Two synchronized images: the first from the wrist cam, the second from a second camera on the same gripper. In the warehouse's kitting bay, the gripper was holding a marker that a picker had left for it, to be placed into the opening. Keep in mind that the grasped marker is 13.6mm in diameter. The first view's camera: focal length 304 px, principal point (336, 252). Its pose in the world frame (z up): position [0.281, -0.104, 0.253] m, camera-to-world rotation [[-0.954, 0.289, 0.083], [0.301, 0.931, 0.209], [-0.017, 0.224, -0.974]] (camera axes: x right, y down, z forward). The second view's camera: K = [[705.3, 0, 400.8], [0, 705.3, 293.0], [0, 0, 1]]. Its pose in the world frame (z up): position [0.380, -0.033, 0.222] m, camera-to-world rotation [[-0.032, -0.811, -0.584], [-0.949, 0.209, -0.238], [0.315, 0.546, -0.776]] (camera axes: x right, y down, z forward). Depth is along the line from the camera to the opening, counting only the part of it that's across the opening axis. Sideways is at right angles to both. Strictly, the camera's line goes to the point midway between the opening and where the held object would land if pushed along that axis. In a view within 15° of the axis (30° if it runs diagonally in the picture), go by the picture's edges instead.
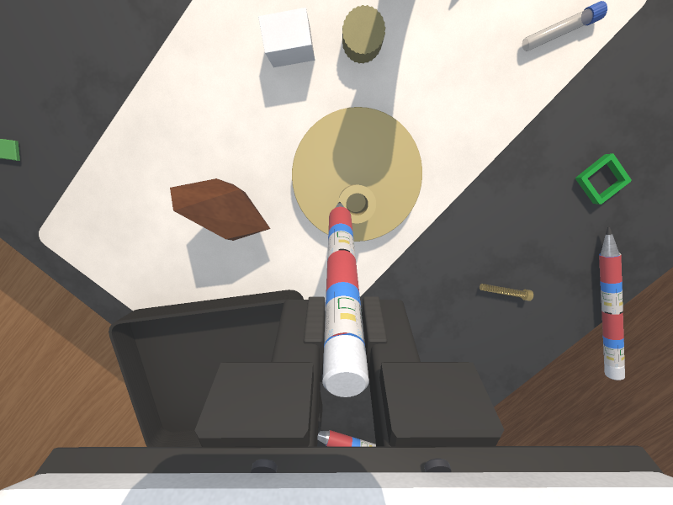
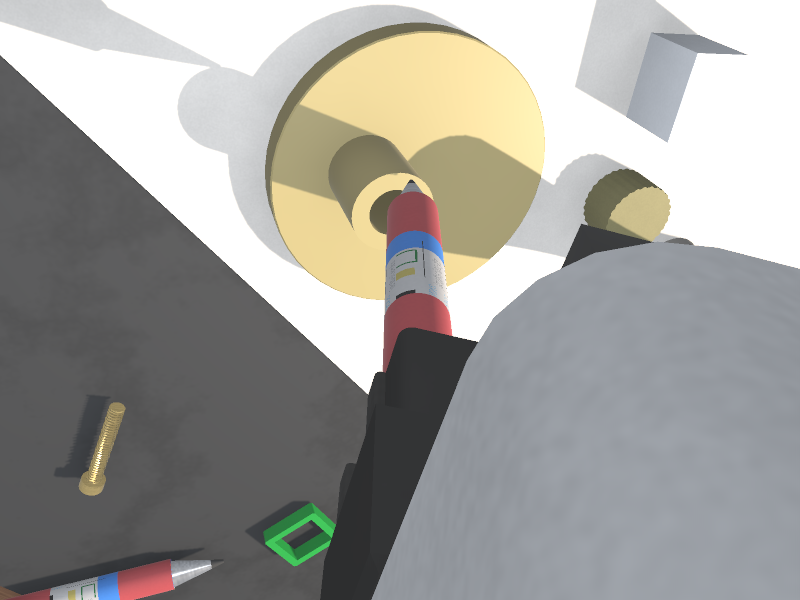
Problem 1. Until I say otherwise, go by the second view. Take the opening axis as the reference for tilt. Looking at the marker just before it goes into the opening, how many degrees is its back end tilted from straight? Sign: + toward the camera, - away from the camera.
+13°
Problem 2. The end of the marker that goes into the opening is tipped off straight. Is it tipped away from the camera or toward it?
away
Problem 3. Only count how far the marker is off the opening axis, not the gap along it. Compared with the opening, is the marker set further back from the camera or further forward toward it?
Further forward
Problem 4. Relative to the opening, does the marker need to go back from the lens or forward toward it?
Back from the lens, 7.2 mm.
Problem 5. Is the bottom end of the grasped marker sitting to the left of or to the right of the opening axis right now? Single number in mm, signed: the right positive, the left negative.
+9.7
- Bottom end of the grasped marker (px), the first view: (339, 202)
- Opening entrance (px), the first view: (357, 204)
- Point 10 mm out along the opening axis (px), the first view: (357, 205)
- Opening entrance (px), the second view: (393, 212)
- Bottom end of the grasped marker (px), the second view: (411, 181)
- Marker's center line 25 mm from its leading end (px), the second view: (412, 218)
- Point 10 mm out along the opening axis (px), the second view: (403, 228)
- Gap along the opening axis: 3.3 mm
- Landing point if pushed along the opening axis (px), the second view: (407, 176)
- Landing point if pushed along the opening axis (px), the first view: (339, 202)
